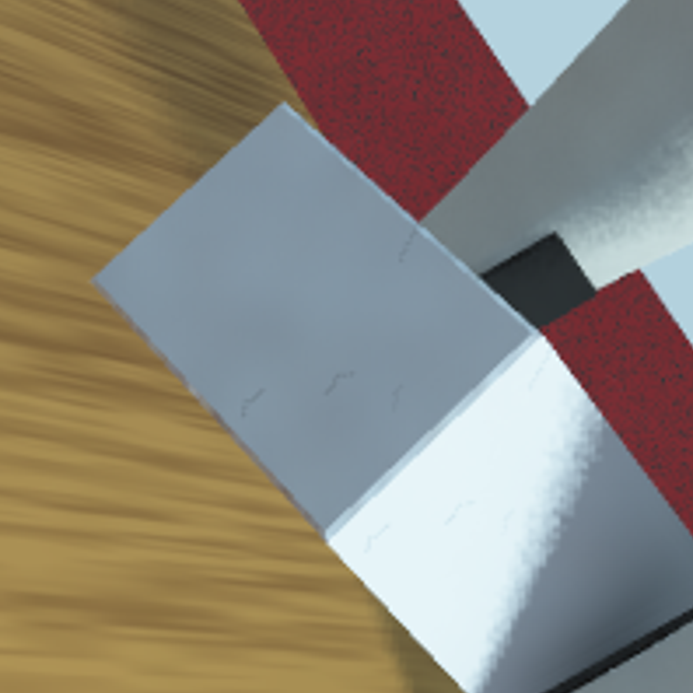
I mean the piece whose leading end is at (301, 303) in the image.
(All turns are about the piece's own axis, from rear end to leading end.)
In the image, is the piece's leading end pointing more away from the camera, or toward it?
toward
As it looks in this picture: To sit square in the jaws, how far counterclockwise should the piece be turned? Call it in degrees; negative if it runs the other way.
-17
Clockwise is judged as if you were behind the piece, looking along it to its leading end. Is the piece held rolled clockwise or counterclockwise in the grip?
clockwise
